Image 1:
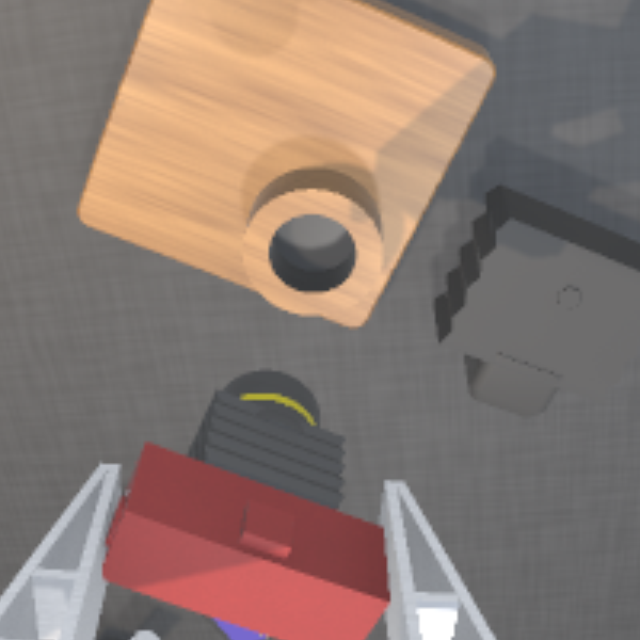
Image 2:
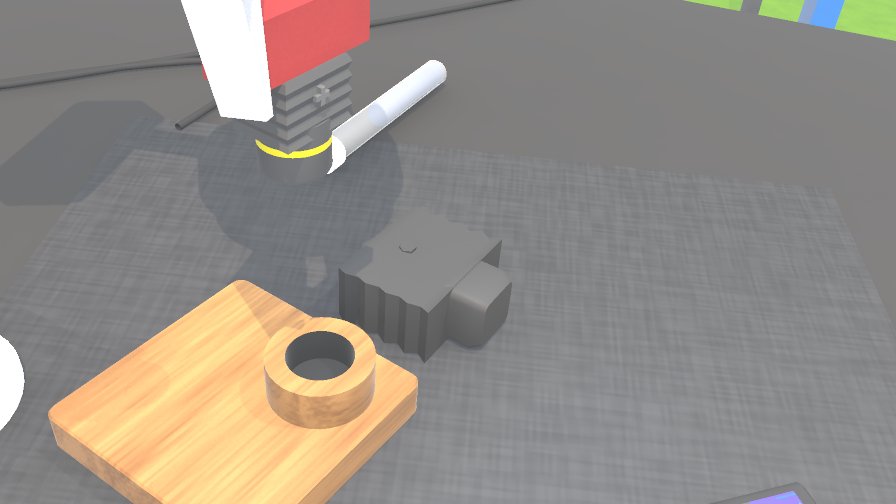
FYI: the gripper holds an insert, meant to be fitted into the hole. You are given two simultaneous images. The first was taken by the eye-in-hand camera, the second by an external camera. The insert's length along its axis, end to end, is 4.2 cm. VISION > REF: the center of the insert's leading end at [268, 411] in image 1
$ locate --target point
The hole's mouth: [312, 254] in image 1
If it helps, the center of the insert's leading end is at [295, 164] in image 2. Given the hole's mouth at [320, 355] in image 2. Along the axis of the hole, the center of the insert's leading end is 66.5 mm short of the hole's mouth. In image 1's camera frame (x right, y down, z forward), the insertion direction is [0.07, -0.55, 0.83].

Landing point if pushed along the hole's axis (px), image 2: [304, 363]
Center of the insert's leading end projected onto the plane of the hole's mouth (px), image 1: [292, 241]
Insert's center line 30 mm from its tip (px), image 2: [290, 46]
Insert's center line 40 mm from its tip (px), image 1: [244, 579]
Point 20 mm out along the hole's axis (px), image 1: [308, 296]
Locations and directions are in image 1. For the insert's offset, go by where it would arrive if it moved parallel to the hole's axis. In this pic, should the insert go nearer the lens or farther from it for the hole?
Farther
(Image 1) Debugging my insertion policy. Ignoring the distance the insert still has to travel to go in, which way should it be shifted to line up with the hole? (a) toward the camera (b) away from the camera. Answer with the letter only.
b
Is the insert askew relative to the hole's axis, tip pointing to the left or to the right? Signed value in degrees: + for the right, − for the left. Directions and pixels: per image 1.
0
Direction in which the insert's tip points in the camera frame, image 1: [0.07, -0.55, 0.83]
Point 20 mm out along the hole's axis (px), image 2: [318, 302]
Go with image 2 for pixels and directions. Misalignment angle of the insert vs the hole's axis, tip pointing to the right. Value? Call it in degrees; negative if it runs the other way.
0
